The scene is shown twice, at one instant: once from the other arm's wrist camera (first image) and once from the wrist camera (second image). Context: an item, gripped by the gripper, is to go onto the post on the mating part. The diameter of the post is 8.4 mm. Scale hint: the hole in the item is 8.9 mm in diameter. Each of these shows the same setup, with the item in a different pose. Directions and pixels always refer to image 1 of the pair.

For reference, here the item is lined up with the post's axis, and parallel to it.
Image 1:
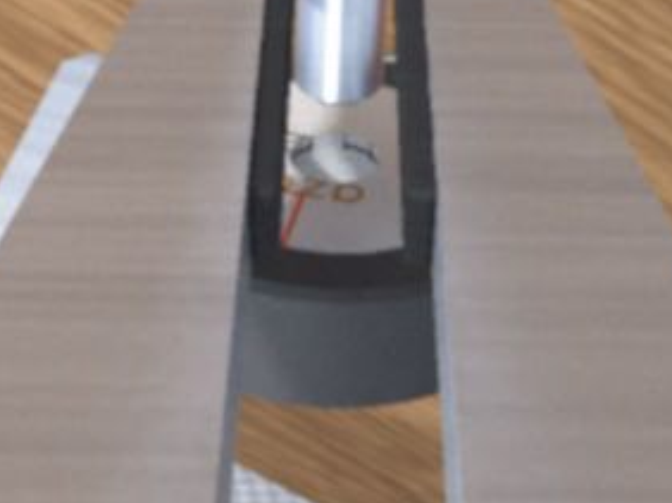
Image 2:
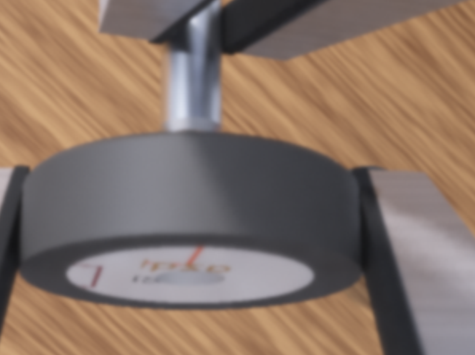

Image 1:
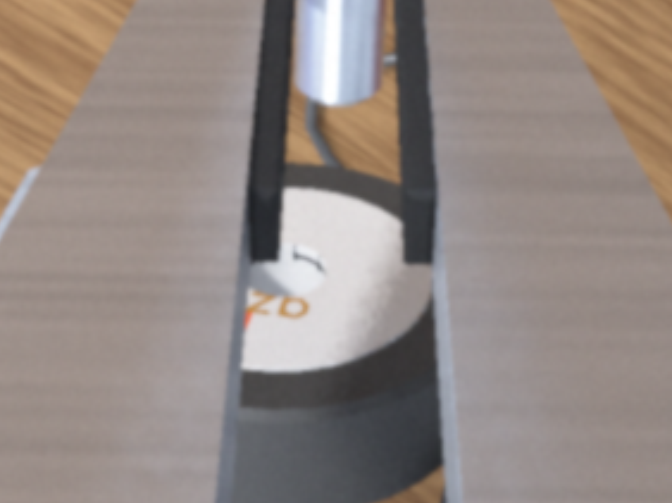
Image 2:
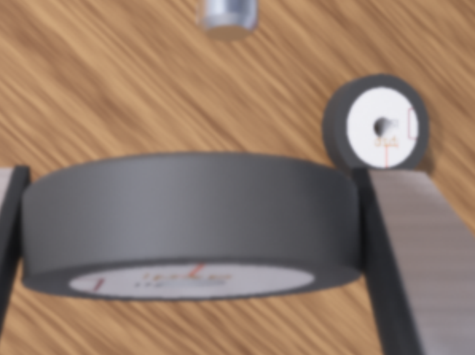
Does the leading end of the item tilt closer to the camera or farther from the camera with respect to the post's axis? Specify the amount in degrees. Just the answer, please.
Farther, 1°
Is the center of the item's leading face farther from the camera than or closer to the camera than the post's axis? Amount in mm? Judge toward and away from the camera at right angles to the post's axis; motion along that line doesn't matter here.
Farther, 2 mm
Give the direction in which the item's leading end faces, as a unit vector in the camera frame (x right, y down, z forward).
[0.01, -0.93, -0.38]
